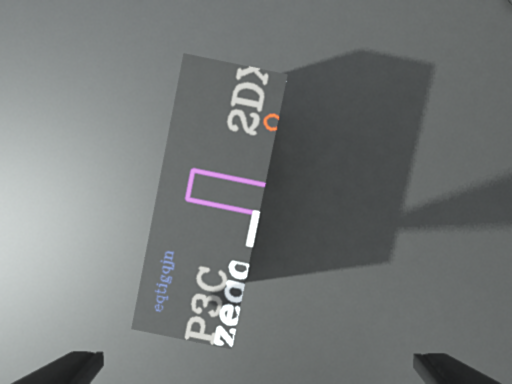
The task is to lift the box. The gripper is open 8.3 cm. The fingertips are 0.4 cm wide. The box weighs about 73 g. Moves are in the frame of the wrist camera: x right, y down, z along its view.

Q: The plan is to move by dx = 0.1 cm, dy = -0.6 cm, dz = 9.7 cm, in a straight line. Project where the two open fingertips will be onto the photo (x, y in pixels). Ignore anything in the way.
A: [174, 270] and [342, 271]

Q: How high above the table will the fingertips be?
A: 2.2 cm

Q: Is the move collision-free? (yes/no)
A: no

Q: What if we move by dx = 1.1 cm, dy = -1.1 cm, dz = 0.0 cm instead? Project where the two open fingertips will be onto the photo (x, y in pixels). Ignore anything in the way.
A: [144, 318] and [453, 319]

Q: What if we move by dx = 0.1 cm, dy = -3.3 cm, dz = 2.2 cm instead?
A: [132, 228] and [391, 229]
